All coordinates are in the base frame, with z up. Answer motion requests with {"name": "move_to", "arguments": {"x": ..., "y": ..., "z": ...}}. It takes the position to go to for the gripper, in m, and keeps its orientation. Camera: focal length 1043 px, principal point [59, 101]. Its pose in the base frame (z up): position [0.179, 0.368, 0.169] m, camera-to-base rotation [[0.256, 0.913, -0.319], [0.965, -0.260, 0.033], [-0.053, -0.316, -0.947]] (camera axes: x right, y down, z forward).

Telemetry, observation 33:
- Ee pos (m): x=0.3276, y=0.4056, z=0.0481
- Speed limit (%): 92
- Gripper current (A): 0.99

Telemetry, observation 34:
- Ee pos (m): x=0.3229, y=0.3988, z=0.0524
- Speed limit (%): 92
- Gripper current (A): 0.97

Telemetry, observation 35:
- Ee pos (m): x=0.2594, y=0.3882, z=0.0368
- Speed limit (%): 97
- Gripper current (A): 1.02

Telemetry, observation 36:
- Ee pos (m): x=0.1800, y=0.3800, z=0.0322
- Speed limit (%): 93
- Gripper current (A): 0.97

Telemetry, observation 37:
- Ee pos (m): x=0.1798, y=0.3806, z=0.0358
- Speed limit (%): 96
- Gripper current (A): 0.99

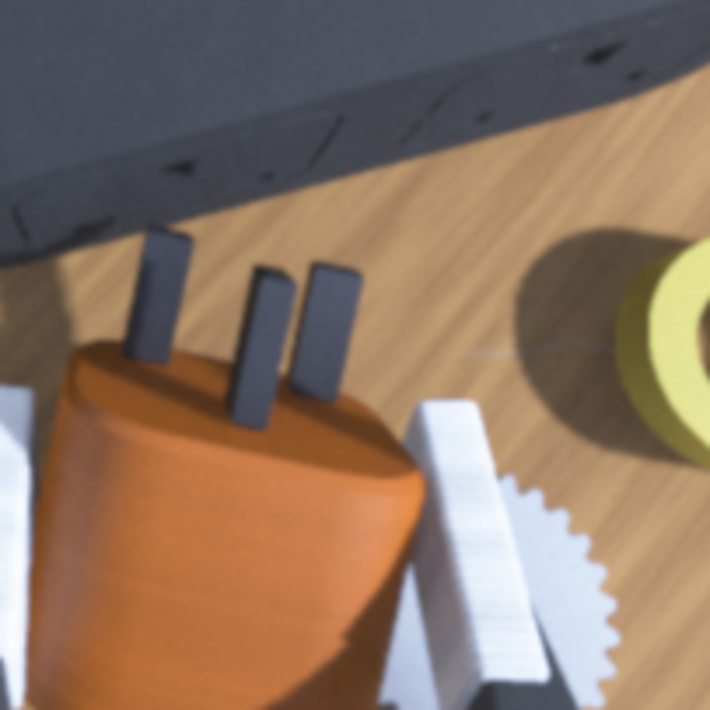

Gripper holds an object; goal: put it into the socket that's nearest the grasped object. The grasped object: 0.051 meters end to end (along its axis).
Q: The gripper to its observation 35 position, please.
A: {"name": "move_to", "arguments": {"x": 0.2594, "y": 0.3882, "z": 0.0368}}
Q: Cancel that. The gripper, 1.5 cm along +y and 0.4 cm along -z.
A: {"name": "move_to", "arguments": {"x": 0.1798, "y": 0.3956, "z": 0.0318}}
